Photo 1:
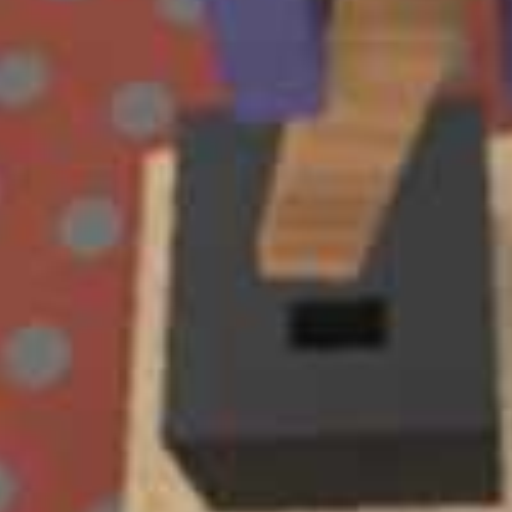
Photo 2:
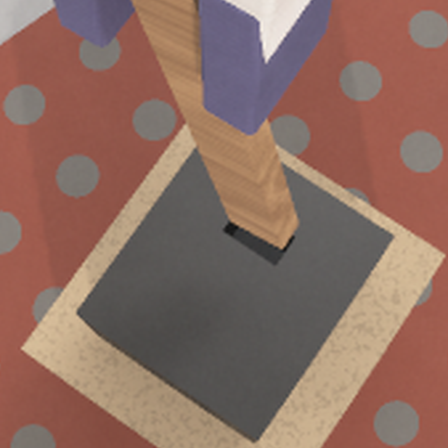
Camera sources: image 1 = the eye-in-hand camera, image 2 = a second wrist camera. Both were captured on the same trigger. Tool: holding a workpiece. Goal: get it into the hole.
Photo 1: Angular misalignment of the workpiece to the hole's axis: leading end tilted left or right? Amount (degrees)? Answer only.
left, 13 degrees
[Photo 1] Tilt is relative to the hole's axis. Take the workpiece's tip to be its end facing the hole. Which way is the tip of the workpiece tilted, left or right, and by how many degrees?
Left, 13 degrees
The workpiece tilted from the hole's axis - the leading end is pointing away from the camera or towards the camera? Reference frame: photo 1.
away
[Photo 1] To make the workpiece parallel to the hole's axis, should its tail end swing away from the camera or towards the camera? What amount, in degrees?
away, 6 degrees
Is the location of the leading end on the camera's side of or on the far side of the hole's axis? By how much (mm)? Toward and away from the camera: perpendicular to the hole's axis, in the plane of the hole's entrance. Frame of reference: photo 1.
far side, 1.7 mm
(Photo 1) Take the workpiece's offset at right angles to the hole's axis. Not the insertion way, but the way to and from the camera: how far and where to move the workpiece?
1.7 mm closer to the camera
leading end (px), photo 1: x=307, y=256
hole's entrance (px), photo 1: x=337, y=324
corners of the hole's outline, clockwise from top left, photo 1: x=289, y=301, x=385, y=297, x=386, y=347, x=288, y=351
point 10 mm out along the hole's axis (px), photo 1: x=328, y=291
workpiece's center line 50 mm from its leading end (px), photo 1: x=381, y=32
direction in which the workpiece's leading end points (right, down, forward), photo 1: [-0.17, 0.40, 0.90]
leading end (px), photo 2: x=264, y=223
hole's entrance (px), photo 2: x=259, y=234
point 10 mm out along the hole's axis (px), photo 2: x=260, y=221
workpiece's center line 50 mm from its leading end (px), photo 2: x=204, y=62
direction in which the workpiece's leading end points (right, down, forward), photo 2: [0.21, 0.46, 0.86]
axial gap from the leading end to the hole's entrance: 16.8 mm
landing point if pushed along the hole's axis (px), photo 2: x=261, y=244
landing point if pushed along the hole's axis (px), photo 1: x=324, y=314
